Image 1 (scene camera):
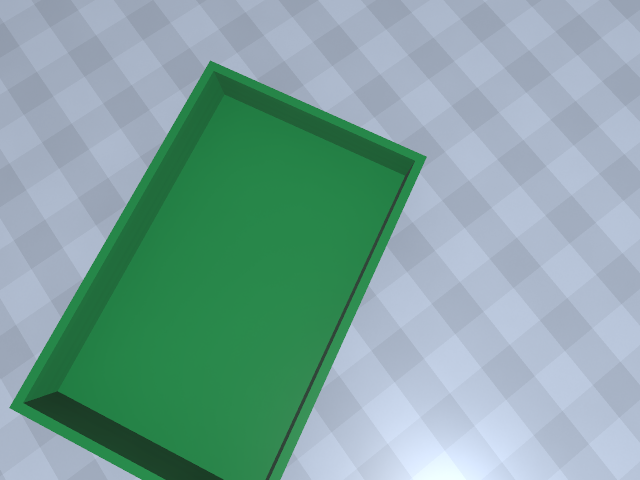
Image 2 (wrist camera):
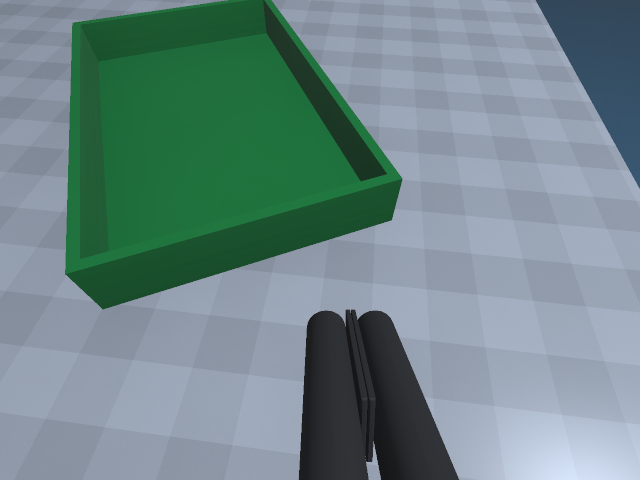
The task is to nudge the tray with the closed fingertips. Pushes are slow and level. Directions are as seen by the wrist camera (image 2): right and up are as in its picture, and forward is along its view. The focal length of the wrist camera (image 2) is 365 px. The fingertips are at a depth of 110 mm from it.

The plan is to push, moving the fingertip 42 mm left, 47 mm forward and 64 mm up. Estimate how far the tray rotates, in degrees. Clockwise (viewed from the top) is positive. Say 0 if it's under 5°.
0
